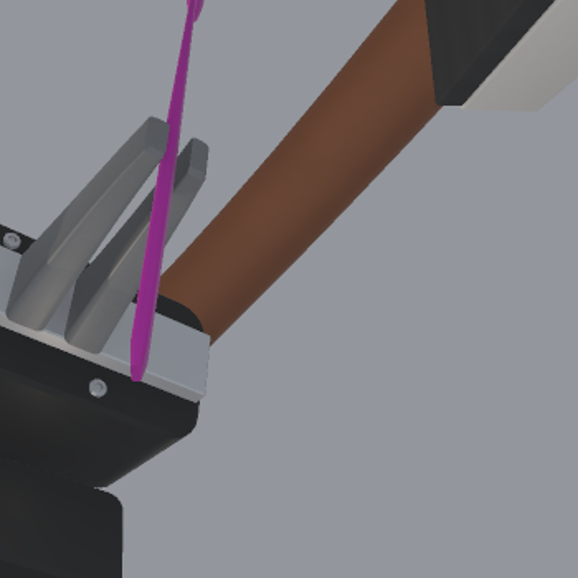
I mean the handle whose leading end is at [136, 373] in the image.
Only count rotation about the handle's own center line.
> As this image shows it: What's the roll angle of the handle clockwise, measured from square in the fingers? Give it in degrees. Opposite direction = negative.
-29.4
